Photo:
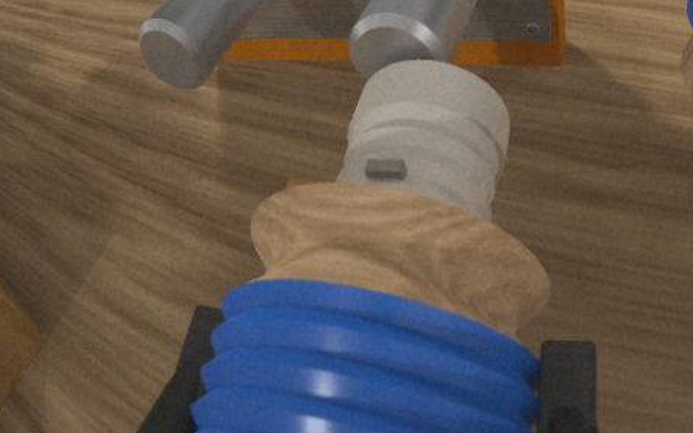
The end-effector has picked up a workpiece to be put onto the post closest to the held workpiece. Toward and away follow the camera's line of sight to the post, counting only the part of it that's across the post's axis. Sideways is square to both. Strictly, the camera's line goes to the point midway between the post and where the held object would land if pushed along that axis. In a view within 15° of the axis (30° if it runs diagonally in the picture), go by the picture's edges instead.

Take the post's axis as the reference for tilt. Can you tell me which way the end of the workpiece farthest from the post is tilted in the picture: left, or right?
Right
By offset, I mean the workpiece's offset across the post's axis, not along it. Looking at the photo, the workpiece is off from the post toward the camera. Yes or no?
No
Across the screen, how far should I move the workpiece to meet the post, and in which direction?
12.3 mm to the left
